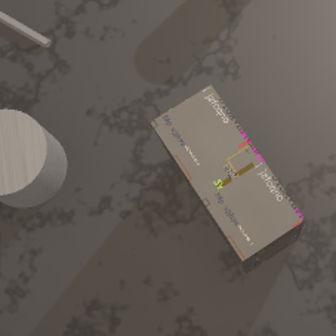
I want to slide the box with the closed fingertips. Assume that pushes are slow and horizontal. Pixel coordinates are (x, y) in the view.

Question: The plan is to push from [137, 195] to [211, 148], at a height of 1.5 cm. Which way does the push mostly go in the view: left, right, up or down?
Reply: right

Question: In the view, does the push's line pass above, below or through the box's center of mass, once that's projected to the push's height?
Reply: Above it

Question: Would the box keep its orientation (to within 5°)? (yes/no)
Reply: no
